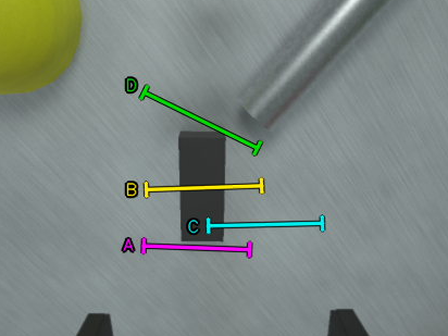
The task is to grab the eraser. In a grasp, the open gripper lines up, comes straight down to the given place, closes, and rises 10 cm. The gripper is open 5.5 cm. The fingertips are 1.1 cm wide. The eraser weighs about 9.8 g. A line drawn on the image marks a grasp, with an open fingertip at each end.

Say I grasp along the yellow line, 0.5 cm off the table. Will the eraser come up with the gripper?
Yes.
